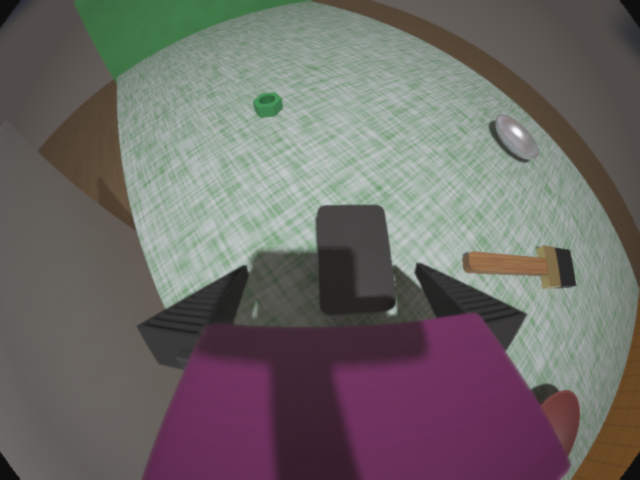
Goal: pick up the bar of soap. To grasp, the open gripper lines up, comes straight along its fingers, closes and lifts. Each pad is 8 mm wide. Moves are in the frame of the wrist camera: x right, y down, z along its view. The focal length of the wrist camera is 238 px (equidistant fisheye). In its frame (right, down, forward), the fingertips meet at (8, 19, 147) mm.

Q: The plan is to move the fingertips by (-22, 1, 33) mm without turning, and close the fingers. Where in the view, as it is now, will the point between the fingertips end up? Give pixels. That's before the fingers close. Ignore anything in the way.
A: (301, 266)

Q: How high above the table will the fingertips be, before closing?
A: 15 mm

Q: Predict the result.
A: A finger hits the bar of soap on the way in.

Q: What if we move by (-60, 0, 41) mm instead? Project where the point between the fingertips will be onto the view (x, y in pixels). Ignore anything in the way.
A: (255, 263)

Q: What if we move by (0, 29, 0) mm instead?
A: (333, 315)
